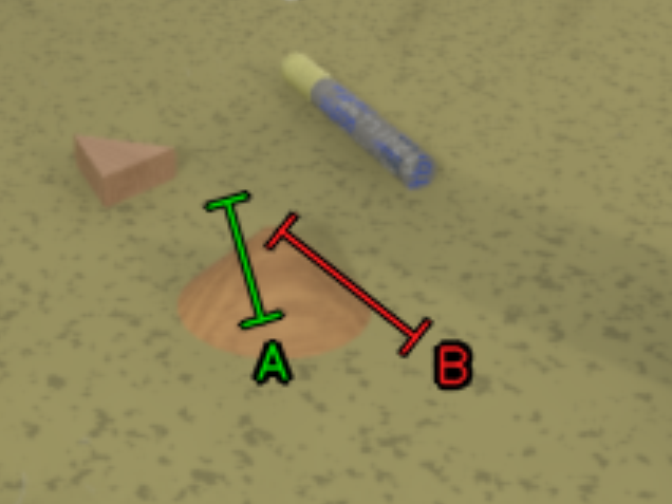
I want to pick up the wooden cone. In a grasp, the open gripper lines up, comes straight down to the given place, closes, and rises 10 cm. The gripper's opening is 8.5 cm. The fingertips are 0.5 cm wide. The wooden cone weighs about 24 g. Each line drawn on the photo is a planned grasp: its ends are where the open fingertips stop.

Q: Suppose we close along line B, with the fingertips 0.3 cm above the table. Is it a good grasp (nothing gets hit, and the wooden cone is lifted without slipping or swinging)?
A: No
